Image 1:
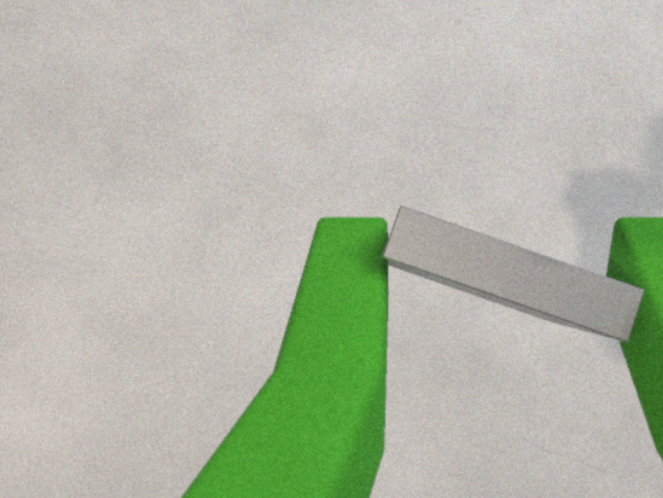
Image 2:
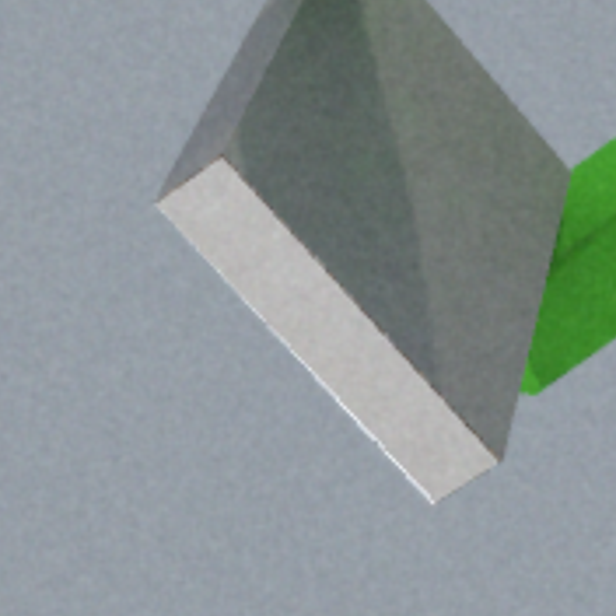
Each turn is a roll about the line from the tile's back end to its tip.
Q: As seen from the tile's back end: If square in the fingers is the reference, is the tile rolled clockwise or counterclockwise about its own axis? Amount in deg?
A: clockwise, 19°
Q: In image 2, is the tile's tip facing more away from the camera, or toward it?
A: toward
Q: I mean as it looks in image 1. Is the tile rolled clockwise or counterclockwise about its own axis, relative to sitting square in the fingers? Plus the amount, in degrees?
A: clockwise, 19°
